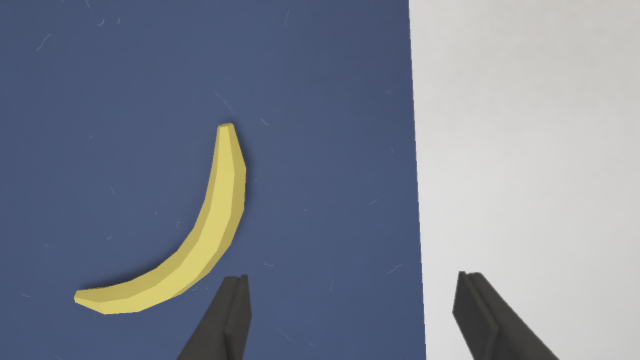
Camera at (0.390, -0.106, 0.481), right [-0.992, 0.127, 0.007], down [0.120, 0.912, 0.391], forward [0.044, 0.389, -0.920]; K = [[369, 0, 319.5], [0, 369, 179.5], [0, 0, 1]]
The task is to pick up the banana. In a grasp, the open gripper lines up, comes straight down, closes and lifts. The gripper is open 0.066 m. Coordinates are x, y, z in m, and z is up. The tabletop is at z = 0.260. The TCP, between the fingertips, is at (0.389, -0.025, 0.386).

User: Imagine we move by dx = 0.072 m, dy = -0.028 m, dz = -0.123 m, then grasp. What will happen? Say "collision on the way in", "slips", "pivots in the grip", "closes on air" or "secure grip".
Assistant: secure grip

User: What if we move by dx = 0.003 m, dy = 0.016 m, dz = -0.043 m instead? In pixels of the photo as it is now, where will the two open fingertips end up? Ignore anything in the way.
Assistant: (266, 258) and (414, 256)

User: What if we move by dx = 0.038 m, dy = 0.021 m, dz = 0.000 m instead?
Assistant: (154, 354) and (343, 351)

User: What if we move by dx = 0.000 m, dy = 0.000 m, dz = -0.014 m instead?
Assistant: (256, 268) and (441, 266)

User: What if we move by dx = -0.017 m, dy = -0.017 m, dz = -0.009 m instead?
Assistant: (294, 229) and (498, 226)

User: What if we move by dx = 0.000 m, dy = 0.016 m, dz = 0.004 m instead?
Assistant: (259, 342) and (459, 339)
